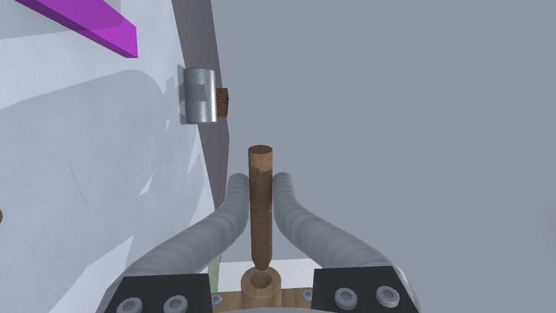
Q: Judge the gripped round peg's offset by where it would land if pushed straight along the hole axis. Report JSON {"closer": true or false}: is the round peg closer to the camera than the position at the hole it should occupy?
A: {"closer": false}
